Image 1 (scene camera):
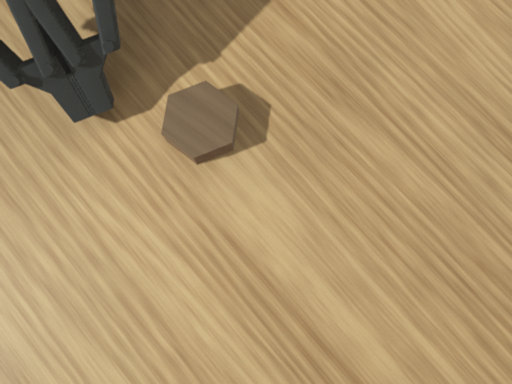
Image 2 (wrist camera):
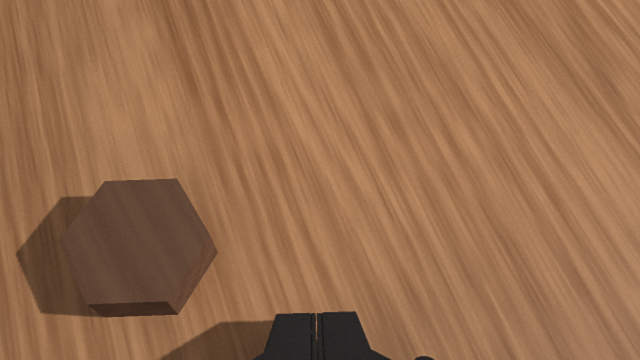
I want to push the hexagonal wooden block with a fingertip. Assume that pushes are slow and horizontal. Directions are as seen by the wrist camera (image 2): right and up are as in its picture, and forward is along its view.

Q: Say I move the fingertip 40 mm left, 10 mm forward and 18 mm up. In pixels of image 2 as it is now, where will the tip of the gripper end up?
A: (166, 259)

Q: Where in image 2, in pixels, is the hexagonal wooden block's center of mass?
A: (141, 247)

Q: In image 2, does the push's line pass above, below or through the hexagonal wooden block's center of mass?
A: Through it

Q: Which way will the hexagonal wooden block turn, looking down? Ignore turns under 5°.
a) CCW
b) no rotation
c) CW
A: b
